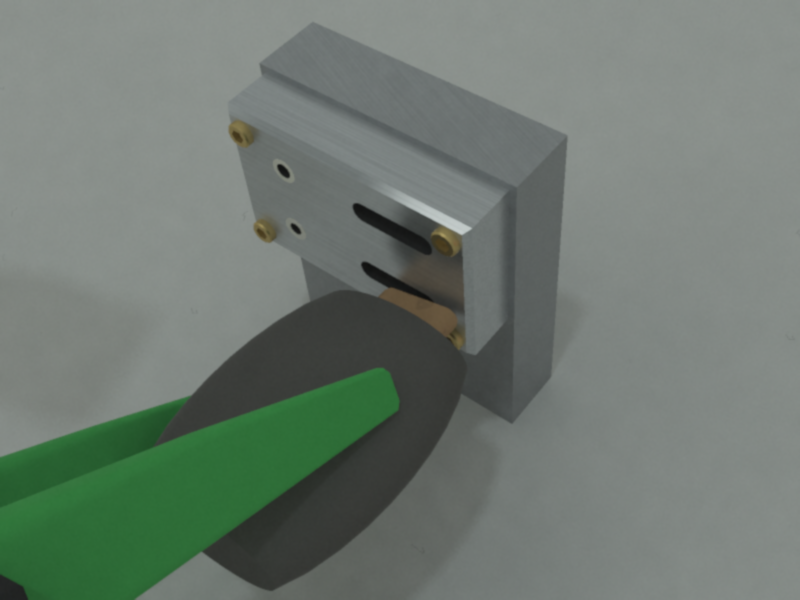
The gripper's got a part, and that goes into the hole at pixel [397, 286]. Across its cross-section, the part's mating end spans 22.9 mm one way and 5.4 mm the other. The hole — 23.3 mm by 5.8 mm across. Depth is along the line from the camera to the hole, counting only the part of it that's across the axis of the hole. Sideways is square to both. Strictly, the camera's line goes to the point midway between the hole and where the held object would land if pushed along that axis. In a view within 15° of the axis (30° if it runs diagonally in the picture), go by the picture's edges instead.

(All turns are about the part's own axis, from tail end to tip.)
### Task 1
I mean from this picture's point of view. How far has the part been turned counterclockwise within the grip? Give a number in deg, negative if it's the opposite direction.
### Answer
-26
